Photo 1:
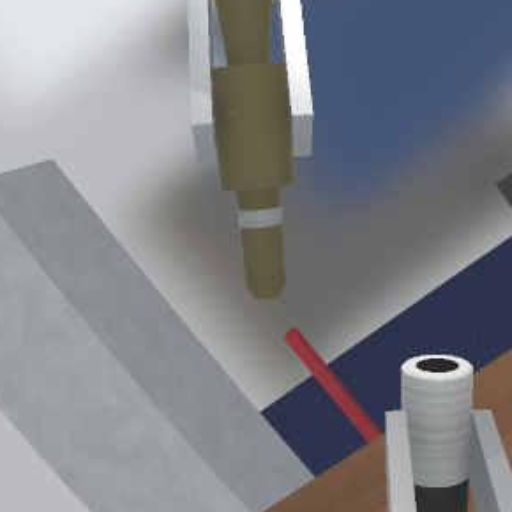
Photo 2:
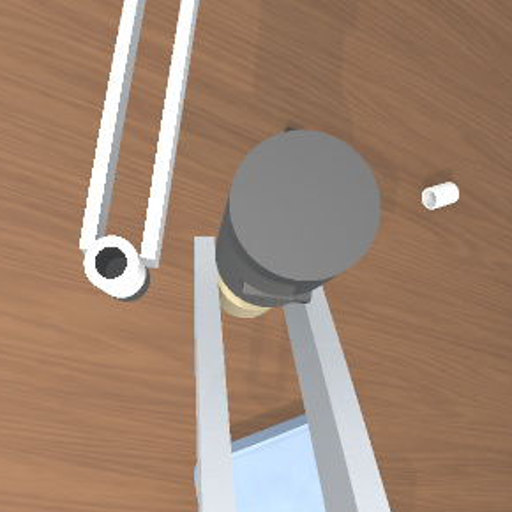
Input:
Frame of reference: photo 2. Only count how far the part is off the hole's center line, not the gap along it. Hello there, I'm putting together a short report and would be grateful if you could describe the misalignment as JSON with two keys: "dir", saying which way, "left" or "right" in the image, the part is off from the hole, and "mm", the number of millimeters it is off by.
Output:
{"dir": "right", "mm": 25.1}

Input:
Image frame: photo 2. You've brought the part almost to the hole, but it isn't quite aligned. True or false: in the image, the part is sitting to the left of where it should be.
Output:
False

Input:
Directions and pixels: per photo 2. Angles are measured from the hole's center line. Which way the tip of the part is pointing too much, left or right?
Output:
It points too much to the left.

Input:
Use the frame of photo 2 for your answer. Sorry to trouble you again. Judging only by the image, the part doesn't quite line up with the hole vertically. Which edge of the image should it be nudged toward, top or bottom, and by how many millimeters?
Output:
Top, 7.3 mm

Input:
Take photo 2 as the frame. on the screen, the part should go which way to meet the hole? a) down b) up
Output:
b

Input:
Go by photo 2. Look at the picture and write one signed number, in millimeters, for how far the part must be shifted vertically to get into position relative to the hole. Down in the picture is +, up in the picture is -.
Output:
-7.3 mm
